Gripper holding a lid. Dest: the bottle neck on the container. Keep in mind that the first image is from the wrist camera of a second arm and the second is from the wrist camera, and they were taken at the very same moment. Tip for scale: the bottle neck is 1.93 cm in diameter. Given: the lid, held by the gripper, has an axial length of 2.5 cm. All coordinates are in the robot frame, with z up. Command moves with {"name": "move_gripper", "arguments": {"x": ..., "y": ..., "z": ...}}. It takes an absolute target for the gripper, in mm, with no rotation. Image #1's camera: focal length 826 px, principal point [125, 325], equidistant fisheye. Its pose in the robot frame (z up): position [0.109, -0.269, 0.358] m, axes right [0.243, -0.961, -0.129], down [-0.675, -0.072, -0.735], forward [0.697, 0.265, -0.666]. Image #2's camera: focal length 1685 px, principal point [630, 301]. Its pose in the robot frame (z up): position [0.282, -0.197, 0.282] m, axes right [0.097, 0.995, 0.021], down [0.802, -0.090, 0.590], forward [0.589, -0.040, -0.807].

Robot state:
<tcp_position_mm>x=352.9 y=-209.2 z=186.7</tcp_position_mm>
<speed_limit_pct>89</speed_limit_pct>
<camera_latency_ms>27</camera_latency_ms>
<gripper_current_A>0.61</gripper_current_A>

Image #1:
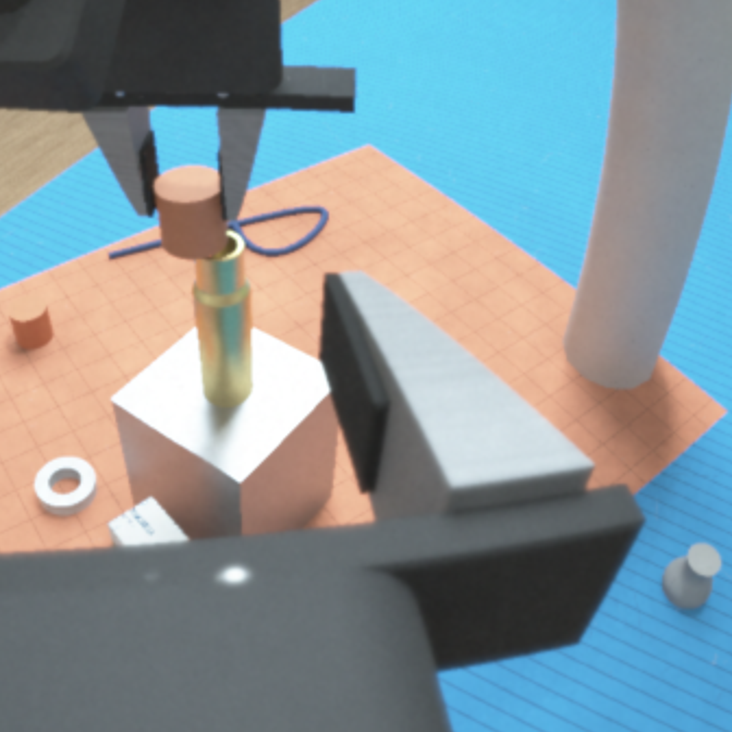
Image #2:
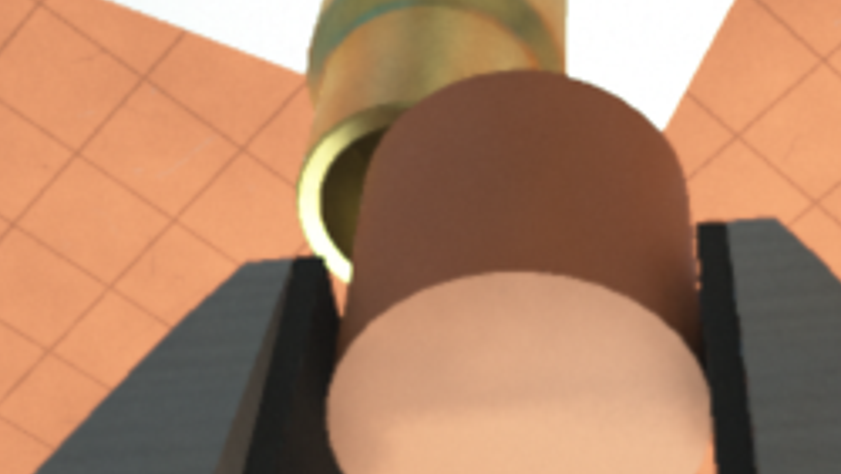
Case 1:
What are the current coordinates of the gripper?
x=352.9 y=-209.2 z=186.7
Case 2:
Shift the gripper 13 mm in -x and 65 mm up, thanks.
{"name": "move_gripper", "arguments": {"x": 339.9, "y": -209.2, "z": 251.7}}
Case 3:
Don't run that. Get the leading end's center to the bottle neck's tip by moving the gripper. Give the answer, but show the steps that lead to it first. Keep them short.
Now at x=352.9 y=-209.2 z=186.7
Move by x=0.3 y=-8.8 z=-1.8
x: 352.9 + 0.3 = 353.2
y: -209.2 - 8.8 = -218.0
z: 186.7 - 1.8 = 184.9
Answer: {"name": "move_gripper", "arguments": {"x": 353.2, "y": -218.0, "z": 184.9}}
